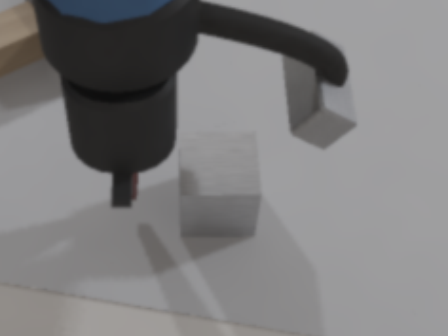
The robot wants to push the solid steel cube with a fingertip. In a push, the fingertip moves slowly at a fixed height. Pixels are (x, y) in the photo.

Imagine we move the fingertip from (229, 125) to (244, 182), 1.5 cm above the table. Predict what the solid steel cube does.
It slides, and turns clockwise by about 30° (seen from above).
